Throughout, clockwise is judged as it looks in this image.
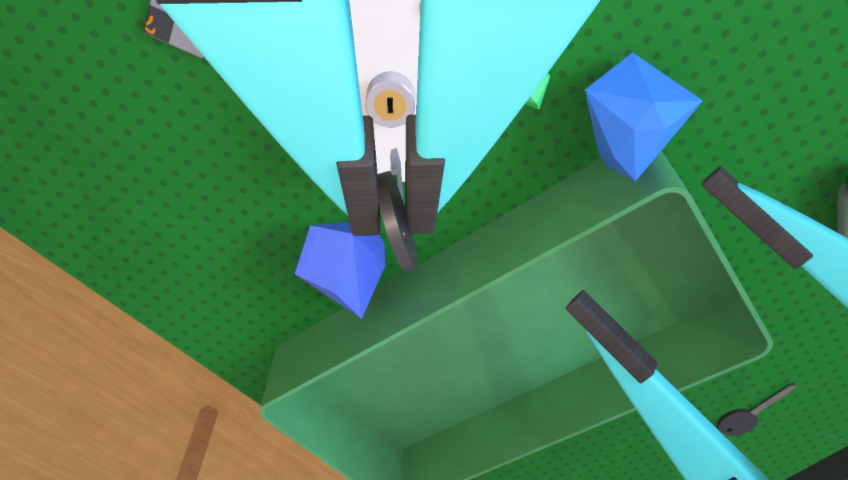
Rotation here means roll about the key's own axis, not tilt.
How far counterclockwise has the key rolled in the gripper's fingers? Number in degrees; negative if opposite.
+16
